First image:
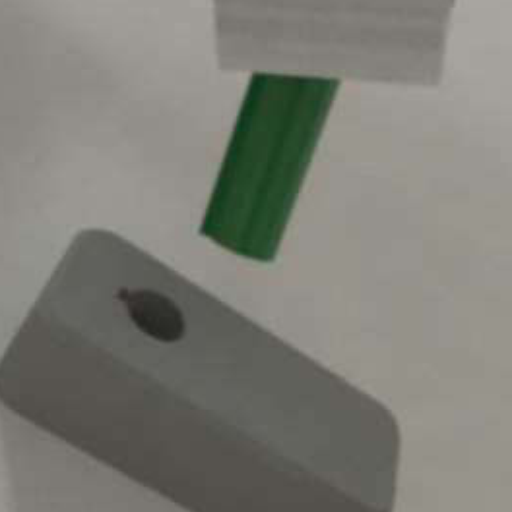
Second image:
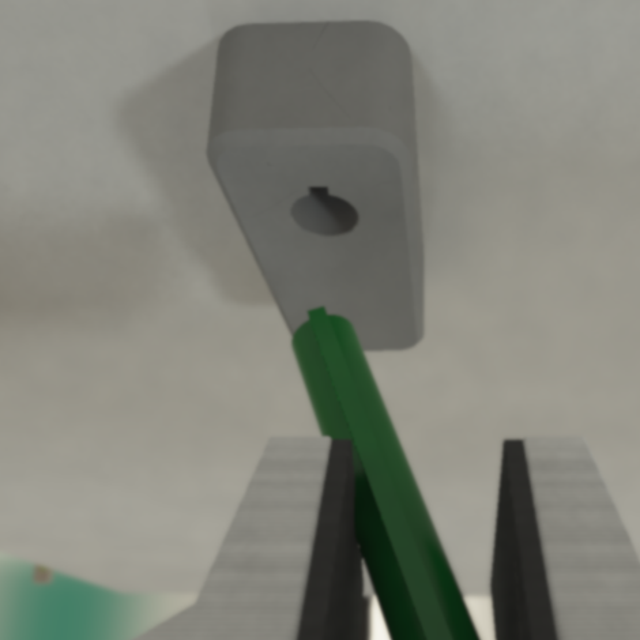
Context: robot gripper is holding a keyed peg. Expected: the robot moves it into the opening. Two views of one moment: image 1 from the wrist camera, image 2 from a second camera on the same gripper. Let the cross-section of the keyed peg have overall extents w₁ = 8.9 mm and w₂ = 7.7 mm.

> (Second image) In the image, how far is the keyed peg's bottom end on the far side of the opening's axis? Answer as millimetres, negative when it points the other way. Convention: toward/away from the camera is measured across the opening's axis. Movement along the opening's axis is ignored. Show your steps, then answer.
The second image: tip at (323, 339), opening at (324, 216)
The first image: tip at (242, 247), opening at (157, 314)
Let g be the gap along the axis, d the offset away from the second image's camera, and s the offset to the right in the second image
s ≈ 0.5 mm
In the second image it looks 13.5 mm out along the axis: 0.81 g + 0.59 d = 13.5
In the first image it looks 3.1 mm across the axis (right is positive): 1.0 d + 0.06 s = 3.1
Solving: g = 14.4 mm, d = 3.1 mm
Answer: +3.1
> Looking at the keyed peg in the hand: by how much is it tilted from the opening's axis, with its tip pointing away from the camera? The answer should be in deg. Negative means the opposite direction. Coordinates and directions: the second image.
+19
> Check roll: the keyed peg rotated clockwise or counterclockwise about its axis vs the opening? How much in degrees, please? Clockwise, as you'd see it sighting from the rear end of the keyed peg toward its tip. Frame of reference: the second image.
2 degrees clockwise
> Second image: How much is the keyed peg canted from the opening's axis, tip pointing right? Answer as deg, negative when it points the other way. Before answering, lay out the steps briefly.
Tip at (323, 339)
30 mm back along its center line: (405, 560)
If it were straight, that would be at (311, 598)
The difference has a component of 86.9 px right
At about 10.01 px/mm, that's 86.9 / 10.01 = 8.7 mm
Its rear end leans asin(8.7 / 30) = 17° that way, so its tip points left
Answer: -17
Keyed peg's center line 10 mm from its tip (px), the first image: (273, 160)
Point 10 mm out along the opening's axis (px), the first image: (198, 258)
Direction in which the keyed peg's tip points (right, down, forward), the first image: [-0.35, 0.85, 0.40]
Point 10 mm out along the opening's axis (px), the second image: (321, 291)
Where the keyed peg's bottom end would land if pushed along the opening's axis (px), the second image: (328, 232)
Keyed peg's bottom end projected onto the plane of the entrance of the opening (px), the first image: (179, 329)
